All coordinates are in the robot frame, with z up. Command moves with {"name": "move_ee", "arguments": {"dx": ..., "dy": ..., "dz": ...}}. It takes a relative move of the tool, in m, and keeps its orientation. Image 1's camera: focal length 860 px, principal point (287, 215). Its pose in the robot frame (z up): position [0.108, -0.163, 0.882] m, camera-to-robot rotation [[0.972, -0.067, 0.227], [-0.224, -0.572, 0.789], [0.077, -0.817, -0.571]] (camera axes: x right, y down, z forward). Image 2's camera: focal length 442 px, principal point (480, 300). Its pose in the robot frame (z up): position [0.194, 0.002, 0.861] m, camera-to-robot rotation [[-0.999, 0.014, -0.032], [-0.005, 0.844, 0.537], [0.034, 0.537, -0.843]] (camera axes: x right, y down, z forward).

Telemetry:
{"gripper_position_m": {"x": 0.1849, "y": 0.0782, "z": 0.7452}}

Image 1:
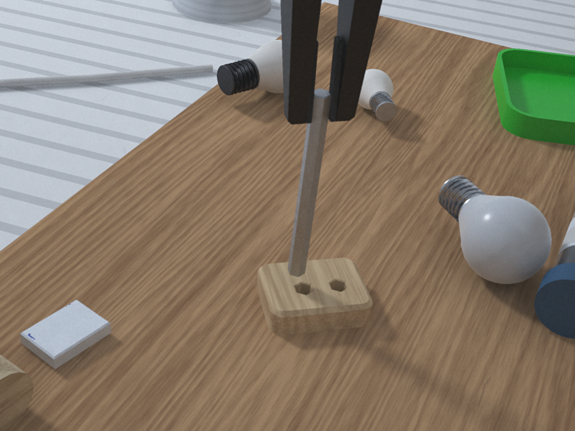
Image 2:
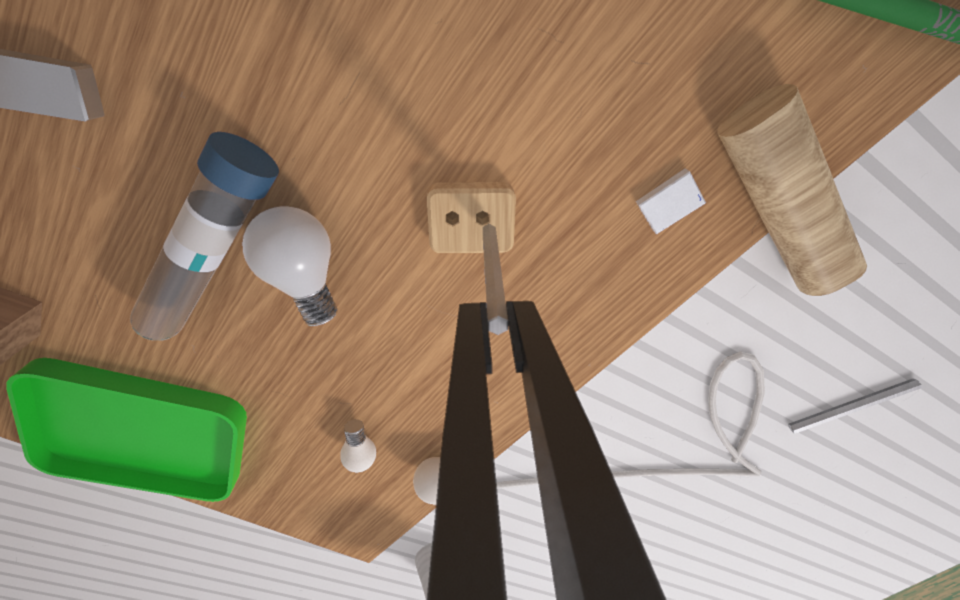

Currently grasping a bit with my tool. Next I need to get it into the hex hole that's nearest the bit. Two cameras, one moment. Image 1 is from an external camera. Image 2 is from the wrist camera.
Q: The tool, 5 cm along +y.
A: {"name": "move_ee", "arguments": {"dx": 0.0000, "dy": 0.0500, "dz": 0.0000}}
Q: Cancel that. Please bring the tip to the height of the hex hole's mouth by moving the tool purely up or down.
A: {"name": "move_ee", "arguments": {"dx": 0.0000, "dy": 0.0000, "dz": -0.0055}}
